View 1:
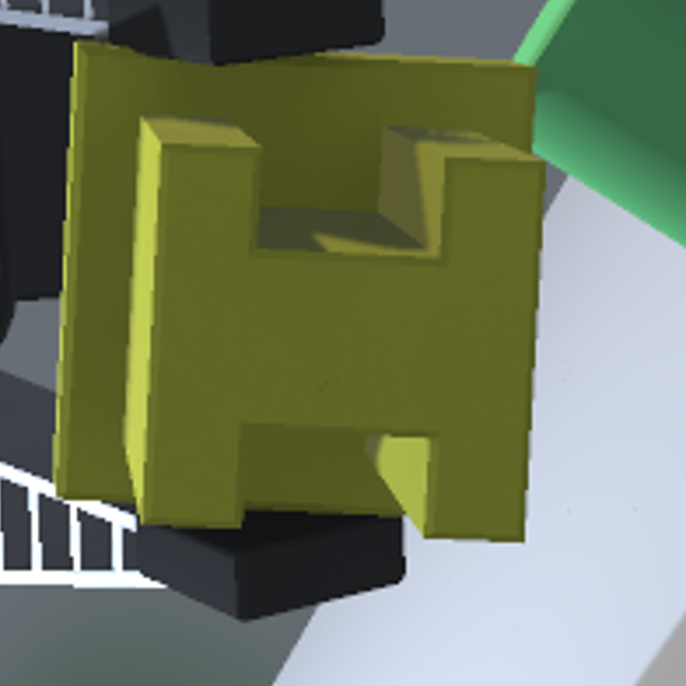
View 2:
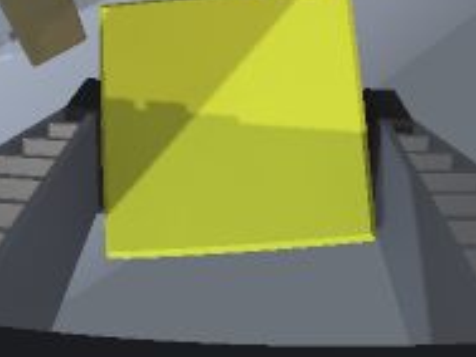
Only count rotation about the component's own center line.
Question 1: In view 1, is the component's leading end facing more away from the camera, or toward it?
toward
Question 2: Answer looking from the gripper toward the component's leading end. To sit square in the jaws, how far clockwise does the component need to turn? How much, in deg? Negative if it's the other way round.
6
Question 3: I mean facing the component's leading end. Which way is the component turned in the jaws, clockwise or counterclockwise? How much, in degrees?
clockwise, 6°
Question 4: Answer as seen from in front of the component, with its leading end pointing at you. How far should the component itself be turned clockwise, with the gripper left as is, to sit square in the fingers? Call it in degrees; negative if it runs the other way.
-6
